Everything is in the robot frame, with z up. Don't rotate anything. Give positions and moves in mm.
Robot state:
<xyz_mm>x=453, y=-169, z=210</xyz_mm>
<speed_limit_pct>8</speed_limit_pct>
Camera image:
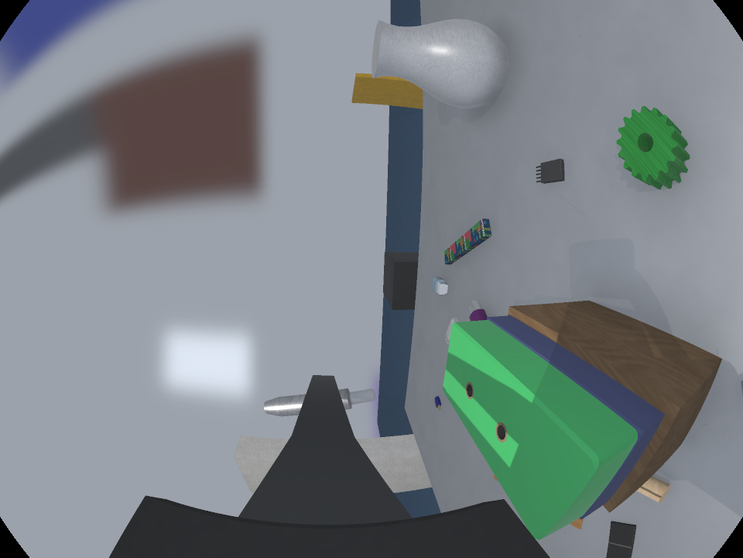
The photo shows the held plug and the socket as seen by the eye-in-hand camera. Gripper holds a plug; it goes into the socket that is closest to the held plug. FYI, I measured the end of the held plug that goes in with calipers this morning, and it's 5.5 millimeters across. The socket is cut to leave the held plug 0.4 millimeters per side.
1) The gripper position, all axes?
x=453, y=-169, z=210
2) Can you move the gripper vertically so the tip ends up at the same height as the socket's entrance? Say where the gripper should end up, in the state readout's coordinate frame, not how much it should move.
x=453, y=-169, z=165
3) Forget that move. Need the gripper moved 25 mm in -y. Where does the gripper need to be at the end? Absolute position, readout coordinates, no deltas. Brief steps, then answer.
Now at x=453, y=-169, z=210
Move by x=0, y=-25, z=0
x: 453 + 0 = 453
y: -169 - 25 = -194
z: 210 + 0 = 210
Answer: x=453, y=-194, z=210
